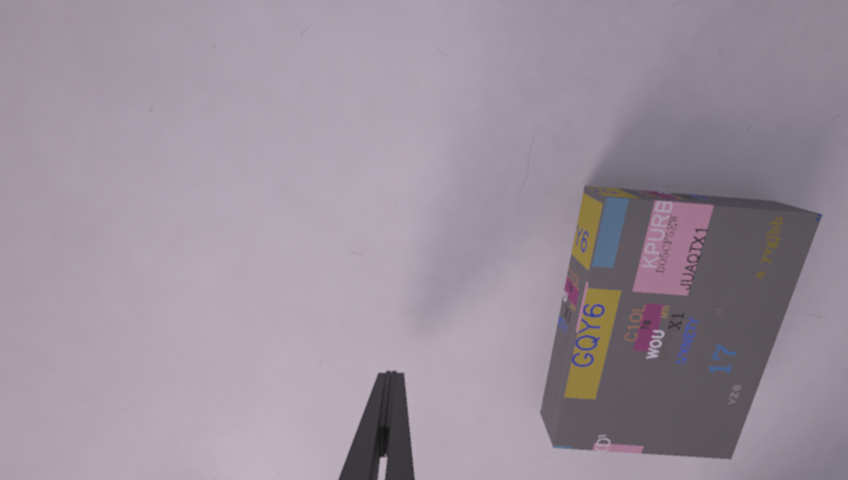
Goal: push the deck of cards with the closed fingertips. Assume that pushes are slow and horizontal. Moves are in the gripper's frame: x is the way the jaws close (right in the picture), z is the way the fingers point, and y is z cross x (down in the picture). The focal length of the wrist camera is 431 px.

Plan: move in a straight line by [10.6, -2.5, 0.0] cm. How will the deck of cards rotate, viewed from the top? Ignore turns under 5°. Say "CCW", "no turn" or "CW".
no turn

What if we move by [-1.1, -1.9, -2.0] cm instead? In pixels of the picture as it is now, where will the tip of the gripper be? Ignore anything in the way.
[348, 371]
